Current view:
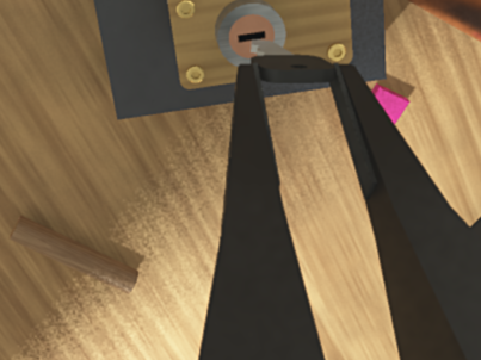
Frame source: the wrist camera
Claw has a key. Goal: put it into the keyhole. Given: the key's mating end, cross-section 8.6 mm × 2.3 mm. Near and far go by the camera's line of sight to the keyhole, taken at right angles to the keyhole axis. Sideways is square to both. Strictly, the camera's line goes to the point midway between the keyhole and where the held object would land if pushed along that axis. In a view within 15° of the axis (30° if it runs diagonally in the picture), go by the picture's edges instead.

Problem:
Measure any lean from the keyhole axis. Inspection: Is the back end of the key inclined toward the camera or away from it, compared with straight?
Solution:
The back end is inclined 3° toward the camera.
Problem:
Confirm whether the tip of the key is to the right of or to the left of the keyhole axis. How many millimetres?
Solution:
0 mm
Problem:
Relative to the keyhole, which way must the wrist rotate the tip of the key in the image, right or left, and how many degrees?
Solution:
Right, 7 degrees
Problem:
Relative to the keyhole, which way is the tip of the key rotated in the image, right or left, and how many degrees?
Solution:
Left, 7 degrees
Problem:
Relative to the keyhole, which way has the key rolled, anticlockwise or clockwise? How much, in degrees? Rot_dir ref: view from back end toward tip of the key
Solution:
10° clockwise
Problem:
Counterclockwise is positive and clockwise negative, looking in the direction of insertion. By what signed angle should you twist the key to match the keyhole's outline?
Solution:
+10°
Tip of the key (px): (255, 43)
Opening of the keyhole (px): (251, 36)
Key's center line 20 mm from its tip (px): (273, 55)
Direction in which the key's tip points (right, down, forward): [-0.07, -0.23, 0.97]
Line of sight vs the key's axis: 18°
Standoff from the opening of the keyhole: 8 mm
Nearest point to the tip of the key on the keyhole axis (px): (255, 43)
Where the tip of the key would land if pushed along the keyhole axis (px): (251, 36)
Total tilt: 8°
